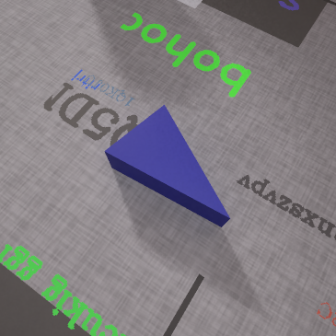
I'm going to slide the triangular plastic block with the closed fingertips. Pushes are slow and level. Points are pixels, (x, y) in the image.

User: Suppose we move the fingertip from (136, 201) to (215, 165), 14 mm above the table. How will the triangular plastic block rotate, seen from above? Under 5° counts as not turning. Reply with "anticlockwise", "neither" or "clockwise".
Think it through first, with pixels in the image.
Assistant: In the image, it goes mostly right.
The center of mass is at (164, 163).
The push's line passes below the center of mass.
Pushing right, below the center of mass, turns it counterclockwise.
Answer: anticlockwise
